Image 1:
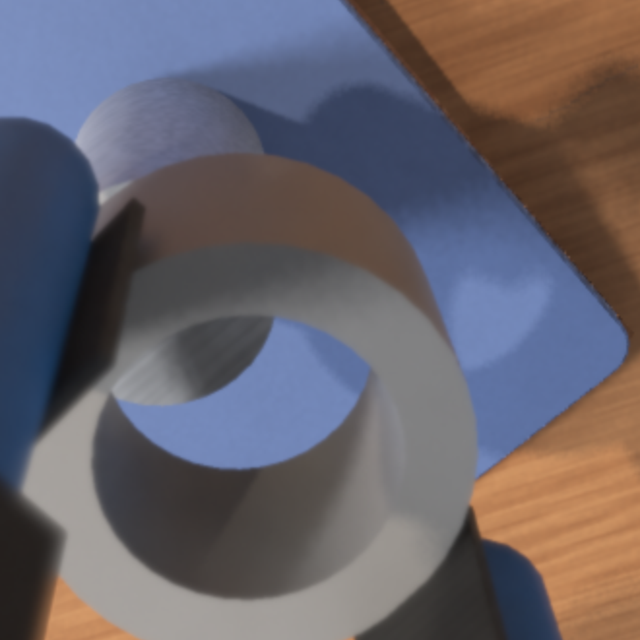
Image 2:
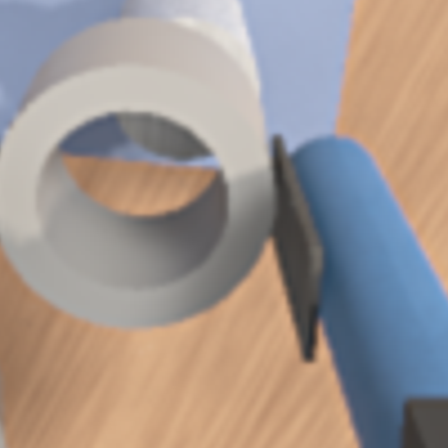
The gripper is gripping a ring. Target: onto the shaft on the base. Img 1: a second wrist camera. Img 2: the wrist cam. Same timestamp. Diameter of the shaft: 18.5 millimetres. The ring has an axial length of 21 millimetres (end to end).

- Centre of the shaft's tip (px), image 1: (157, 294)
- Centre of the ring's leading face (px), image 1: (238, 345)
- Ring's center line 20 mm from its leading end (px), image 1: (248, 458)
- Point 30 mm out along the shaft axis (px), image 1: (144, 448)
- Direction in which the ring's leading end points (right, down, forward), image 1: [-0.04, -0.39, 0.92]
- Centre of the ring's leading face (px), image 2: (141, 137)
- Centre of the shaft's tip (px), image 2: (185, 91)
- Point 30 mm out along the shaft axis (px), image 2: (190, 178)
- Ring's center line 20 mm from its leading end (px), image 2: (132, 201)
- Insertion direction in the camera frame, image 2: [0.02, -0.36, 0.93]
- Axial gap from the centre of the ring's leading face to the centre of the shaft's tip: 8.0 mm
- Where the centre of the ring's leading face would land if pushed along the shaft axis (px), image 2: (142, 116)
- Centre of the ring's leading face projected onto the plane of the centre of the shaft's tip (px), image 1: (237, 309)

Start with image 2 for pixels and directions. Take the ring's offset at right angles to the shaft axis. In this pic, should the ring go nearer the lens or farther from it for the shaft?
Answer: Nearer

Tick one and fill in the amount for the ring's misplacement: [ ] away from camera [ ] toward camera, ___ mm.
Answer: Away from camera, 3.3 mm

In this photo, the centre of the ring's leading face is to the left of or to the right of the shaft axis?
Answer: Left

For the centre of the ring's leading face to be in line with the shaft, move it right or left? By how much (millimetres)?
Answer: Right, 5.3 mm

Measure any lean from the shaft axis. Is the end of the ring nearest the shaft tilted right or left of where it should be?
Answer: right

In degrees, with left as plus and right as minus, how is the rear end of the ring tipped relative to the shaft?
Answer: +2°
